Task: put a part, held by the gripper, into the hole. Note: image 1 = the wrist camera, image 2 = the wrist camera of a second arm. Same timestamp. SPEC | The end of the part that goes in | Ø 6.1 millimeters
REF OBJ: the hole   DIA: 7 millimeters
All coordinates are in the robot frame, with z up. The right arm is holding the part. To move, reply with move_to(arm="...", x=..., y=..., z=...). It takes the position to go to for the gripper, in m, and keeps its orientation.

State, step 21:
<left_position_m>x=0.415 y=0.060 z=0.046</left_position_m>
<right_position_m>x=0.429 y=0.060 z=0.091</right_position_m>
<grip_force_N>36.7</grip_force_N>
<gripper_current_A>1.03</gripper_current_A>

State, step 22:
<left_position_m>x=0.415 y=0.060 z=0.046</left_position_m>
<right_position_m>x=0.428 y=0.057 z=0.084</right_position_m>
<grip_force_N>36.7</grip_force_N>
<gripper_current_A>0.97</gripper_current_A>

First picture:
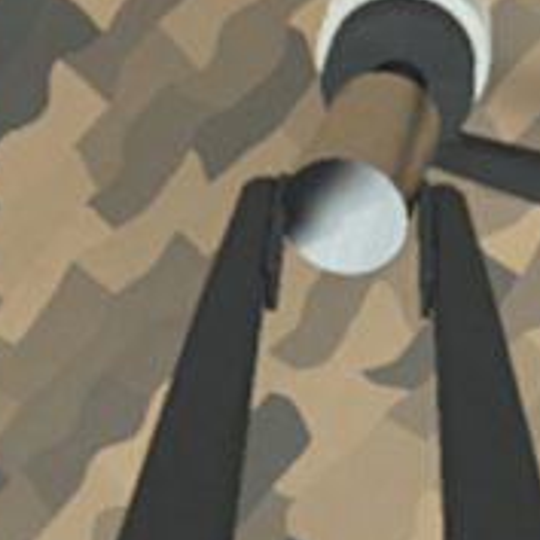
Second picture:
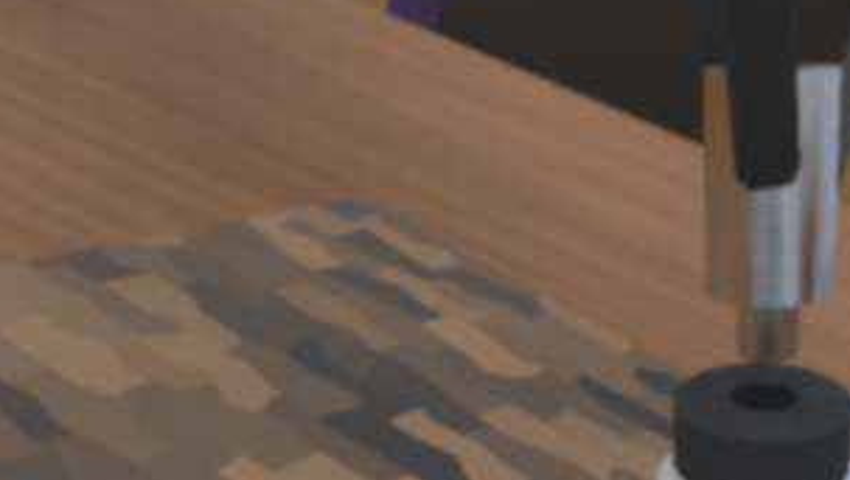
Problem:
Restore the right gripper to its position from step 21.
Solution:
move_to(arm="right", x=0.429, y=0.060, z=0.091)

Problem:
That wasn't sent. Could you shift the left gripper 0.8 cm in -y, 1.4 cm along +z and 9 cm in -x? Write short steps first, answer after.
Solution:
Now at x=0.415 y=0.060 z=0.046
Move by x=-0.090 y=-0.008 z=0.014
x: 0.415 - 0.090 = 0.325
y: 0.060 - 0.008 = 0.052
z: 0.046 + 0.014 = 0.060
Answer: move_to(arm="left", x=0.325, y=0.052, z=0.060)
